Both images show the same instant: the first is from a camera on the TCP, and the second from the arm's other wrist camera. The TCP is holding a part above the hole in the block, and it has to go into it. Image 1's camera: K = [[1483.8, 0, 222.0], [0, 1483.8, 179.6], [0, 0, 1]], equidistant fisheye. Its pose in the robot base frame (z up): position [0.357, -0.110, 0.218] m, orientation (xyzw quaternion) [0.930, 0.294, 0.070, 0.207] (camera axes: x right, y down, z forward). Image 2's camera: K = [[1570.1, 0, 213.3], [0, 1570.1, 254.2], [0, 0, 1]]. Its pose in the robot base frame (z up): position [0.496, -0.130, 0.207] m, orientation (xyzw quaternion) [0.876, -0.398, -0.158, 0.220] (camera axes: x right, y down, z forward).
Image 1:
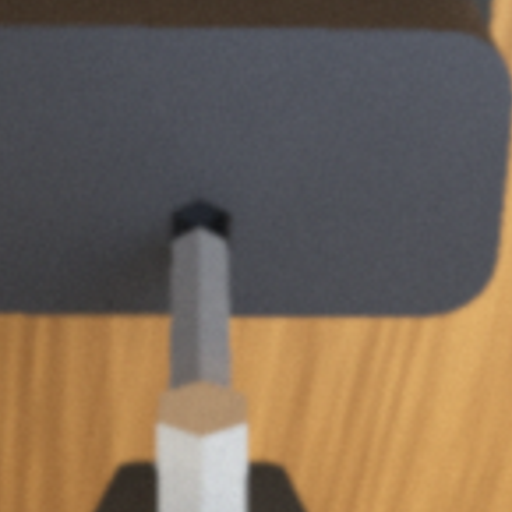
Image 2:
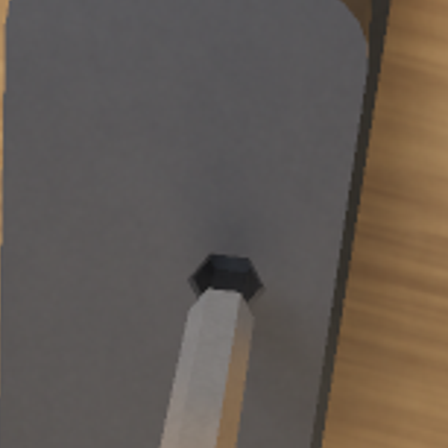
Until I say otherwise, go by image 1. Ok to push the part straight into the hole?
Yes. It's lined up and straight, so guide it straight in.
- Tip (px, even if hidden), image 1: (199, 253)
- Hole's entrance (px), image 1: (199, 230)
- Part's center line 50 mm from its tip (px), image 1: (200, 491)
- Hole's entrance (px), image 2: (226, 285)
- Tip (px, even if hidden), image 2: (221, 312)
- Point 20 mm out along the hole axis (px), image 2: (209, 379)
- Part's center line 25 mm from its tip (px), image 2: (199, 439)
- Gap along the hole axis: 6.2 mm
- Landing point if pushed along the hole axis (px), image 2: (226, 285)
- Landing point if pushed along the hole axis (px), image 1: (199, 231)
